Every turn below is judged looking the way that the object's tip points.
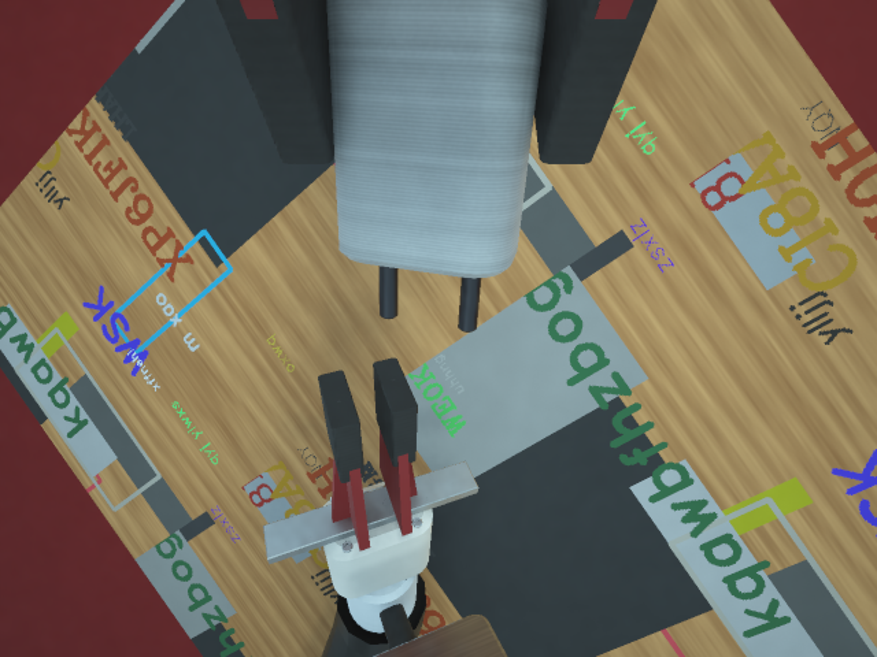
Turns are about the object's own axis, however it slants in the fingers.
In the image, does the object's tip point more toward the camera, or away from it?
Away
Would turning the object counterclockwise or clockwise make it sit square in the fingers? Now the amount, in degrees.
Counterclockwise, 15.7 degrees
